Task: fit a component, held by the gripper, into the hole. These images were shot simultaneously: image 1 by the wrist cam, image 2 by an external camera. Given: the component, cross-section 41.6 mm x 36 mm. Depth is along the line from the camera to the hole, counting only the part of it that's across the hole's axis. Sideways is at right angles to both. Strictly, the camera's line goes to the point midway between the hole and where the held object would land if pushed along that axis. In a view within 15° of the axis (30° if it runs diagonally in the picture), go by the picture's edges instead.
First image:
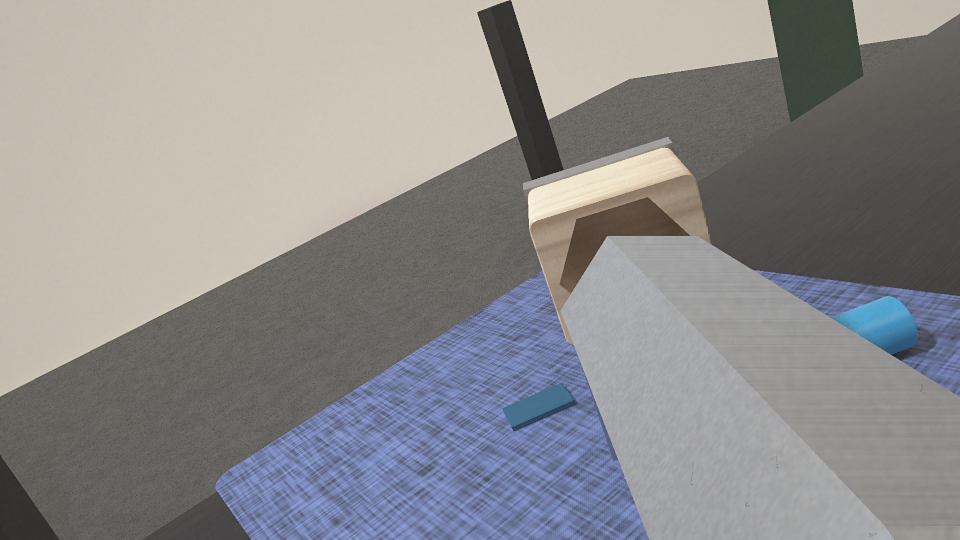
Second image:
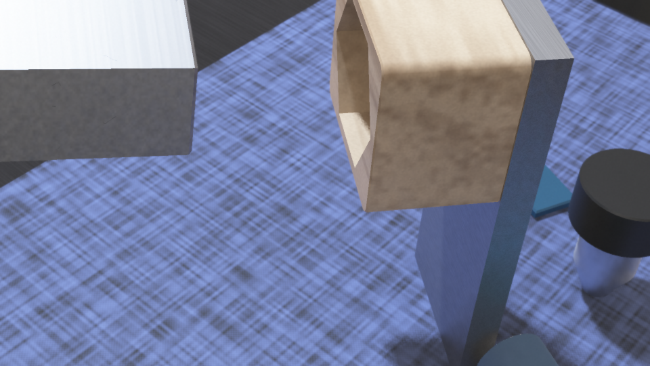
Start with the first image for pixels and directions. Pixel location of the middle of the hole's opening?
(628, 264)
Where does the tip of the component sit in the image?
(647, 309)
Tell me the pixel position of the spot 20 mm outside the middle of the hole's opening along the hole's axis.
(638, 292)
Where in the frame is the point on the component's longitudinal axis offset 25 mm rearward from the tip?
(675, 344)
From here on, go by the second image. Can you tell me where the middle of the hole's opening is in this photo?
(352, 81)
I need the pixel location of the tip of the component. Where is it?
(179, 75)
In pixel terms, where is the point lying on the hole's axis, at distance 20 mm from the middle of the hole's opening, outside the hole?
(268, 86)
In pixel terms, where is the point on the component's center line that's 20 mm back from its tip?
(90, 76)
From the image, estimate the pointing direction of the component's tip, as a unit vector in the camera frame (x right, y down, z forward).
[0.94, -0.05, 0.33]
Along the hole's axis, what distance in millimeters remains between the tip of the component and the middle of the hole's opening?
40.5 mm
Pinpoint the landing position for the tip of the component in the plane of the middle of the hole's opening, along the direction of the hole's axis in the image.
(354, 66)
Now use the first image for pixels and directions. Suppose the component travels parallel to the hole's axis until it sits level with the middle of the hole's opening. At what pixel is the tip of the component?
(624, 250)
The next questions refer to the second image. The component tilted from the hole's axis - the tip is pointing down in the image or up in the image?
Down
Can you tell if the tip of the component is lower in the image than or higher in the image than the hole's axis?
Higher
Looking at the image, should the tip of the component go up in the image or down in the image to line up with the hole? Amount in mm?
3.7 mm down
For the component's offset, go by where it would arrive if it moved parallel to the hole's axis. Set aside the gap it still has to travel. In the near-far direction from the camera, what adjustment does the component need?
Move it farther from the camera.
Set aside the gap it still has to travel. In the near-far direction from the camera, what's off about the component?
It's too near the camera.
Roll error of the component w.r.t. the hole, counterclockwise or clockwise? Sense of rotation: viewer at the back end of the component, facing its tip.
Clockwise
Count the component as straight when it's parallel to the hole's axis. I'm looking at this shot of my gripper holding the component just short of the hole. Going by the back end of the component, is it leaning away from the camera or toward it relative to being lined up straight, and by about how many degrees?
Toward the camera, 9.2°
